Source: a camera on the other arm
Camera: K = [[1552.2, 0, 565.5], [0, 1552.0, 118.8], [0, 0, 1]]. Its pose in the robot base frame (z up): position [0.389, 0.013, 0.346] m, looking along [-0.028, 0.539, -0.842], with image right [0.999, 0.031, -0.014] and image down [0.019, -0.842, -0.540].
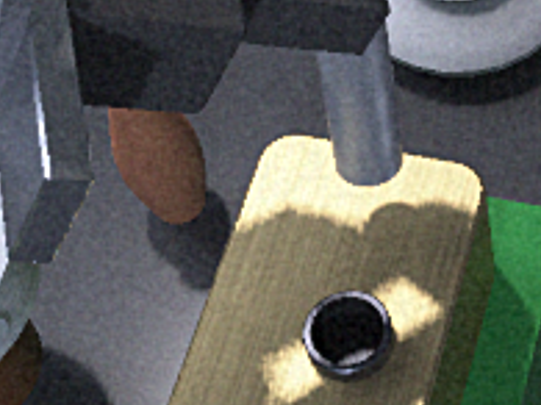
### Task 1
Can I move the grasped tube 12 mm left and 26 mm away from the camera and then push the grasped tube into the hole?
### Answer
Not yet. That move goes the wrong way. Tilt the grasped tube's rear end 4° left and 11° toward the camera, pivoting on its tip. Move the grasped tube 12 mm left and 26 mm toward the camera. Then slide it straight in.
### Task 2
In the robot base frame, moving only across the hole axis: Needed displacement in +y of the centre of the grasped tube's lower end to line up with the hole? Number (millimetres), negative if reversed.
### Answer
-28
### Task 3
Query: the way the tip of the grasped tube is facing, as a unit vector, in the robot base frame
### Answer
[0.00, -0.20, -0.98]
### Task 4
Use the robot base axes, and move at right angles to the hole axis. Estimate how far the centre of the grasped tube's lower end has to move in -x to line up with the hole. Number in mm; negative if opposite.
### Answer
2
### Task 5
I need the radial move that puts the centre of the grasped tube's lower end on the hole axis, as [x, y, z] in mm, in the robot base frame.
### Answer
[-2.4, -28.4, 0.0]
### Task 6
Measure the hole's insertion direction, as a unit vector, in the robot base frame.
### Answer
[0.00, 0.00, -1.00]
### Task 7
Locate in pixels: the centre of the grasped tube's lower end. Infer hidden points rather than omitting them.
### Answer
(369, 161)
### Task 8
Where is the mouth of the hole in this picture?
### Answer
(347, 329)
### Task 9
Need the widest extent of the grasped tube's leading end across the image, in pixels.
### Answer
69 px
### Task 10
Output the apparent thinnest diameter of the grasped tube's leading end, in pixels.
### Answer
50 px
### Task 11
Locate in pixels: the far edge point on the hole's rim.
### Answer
(338, 297)
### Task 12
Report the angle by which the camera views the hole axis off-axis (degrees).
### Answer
26°
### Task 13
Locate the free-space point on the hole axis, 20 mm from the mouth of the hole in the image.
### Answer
(331, 279)
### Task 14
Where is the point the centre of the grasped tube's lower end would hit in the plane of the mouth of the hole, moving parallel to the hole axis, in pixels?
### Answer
(376, 191)
